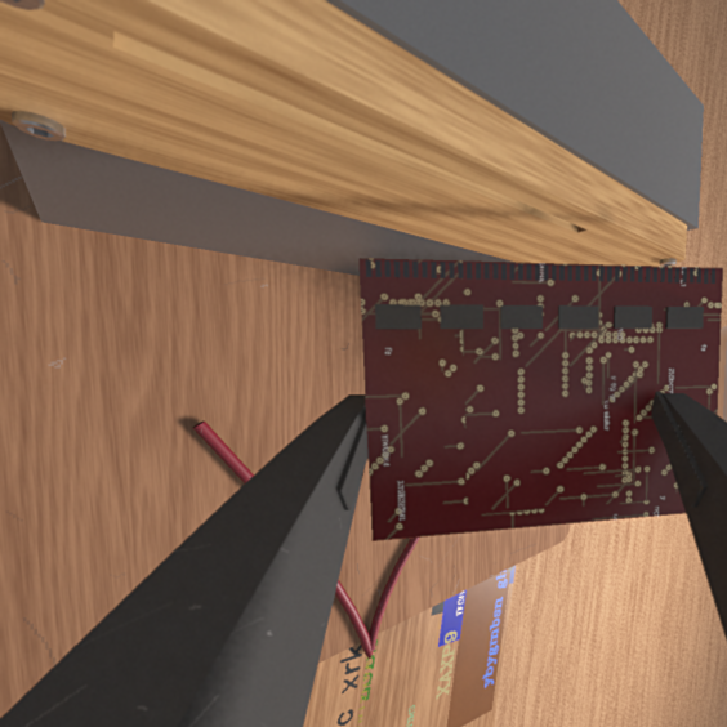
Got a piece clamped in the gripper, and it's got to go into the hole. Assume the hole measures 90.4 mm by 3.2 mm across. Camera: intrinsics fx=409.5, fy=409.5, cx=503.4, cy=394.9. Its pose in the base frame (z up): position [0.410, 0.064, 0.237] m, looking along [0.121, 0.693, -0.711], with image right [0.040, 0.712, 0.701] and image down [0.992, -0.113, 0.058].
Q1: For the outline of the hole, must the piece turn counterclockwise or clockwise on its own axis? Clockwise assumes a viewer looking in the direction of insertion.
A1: clockwise
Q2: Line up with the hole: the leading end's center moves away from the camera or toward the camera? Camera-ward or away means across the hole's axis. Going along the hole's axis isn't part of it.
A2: toward
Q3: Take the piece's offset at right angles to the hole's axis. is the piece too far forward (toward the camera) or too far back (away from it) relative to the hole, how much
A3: too far back, 19.3 mm
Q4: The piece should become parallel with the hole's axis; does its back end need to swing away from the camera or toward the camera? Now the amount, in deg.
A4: toward, 2°
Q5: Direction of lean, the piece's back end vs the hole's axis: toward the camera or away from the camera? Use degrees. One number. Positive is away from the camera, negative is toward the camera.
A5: 2
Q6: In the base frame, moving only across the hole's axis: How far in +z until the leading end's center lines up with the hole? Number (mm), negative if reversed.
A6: -2.7
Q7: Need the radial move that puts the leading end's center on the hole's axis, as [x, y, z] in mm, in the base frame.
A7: [-2.1, -30.1, -2.7]
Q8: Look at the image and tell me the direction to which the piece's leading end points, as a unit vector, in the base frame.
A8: [-1.00, 0.03, 0.00]
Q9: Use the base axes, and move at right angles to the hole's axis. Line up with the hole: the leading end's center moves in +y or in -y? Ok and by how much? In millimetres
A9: -y, 30.1 mm
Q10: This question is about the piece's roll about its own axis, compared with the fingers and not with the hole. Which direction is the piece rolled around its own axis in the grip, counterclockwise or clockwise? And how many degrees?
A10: clockwise, 9°
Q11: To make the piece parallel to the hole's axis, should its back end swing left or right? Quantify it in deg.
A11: left, 1°
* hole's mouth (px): (444, 174)
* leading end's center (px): (554, 263)
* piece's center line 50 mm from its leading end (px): (554, 469)
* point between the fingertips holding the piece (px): (516, 402)
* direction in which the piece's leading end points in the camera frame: [-0.01, -0.99, -0.10]
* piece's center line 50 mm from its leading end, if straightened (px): (550, 470)
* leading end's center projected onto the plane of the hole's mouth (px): (555, 213)
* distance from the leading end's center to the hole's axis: 30.3 mm
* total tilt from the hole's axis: 2°
